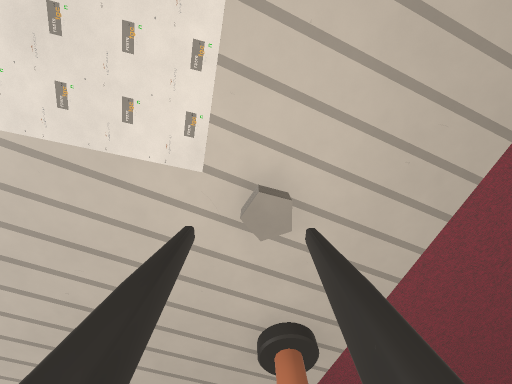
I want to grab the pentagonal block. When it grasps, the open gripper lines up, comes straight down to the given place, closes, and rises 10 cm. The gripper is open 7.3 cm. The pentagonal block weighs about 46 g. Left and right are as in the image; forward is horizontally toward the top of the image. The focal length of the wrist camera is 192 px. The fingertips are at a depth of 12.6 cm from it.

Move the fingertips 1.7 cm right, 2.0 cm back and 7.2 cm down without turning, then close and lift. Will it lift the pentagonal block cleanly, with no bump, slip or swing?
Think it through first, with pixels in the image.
Open fingertips: [232, 213] and [302, 214]
Their height above the table: 1.9 cm
Way in: clear.
The fingers overlap it by 0.6 cm from their tips.
Width at the pads: 5.3 cm
Once gripped, the pads press on it head-on.
Weight: about 46 g
Center of mass: [267, 212], 0.2 cm horizontally from the middle of where it's gripped
The pads can hold that.
Answer: Yes.
